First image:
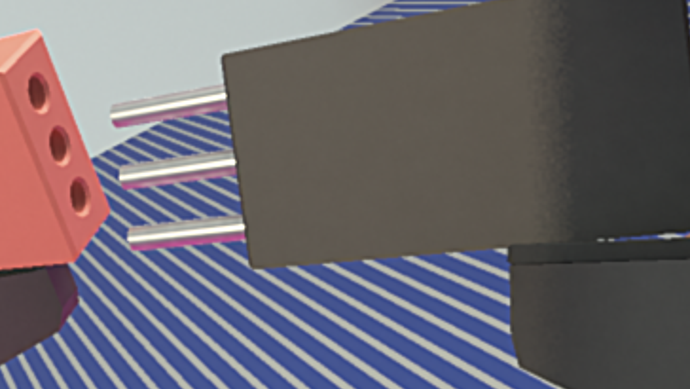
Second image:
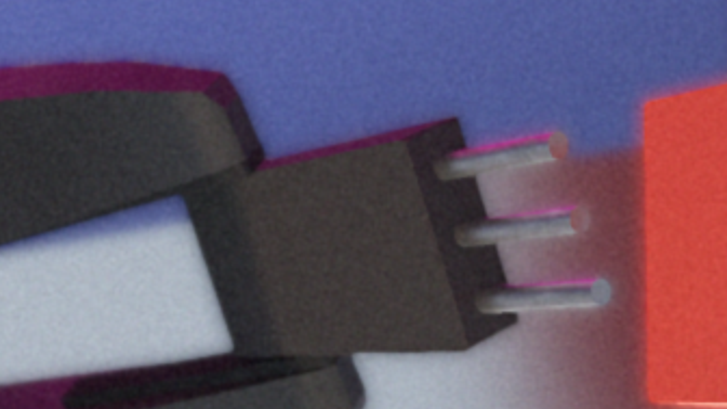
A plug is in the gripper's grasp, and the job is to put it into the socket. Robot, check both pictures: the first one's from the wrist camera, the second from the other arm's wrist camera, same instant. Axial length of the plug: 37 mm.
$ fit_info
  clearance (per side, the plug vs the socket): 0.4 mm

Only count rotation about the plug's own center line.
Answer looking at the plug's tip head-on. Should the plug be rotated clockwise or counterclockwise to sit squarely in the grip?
Counterclockwise
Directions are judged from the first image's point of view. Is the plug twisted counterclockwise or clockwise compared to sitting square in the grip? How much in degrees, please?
10 degrees counterclockwise
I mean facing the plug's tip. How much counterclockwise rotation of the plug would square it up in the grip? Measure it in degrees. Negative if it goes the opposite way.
+10
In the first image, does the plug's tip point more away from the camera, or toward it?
Away
